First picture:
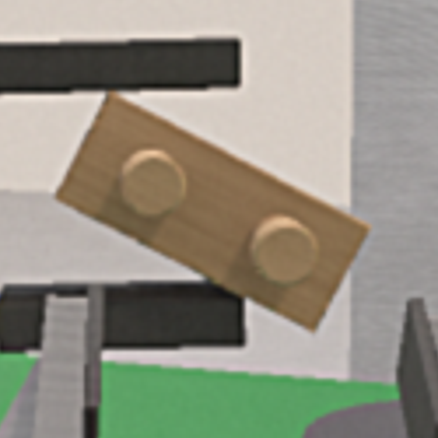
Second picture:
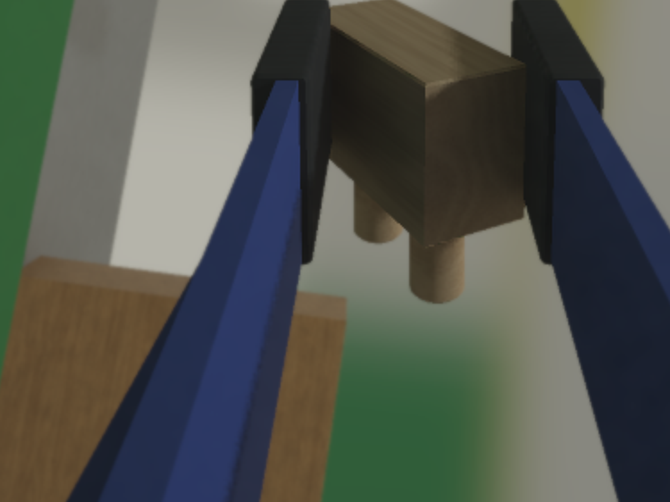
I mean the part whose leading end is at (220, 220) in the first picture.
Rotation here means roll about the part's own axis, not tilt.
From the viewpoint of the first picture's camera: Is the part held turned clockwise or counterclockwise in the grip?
clockwise
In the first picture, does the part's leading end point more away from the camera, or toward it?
toward
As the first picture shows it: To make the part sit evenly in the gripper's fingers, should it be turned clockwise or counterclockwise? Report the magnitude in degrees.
counterclockwise, 29°
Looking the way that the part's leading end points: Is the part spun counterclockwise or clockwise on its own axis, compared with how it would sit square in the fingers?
counterclockwise
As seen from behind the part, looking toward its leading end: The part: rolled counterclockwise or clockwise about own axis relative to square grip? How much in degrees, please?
counterclockwise, 29°
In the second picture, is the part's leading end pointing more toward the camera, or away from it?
away
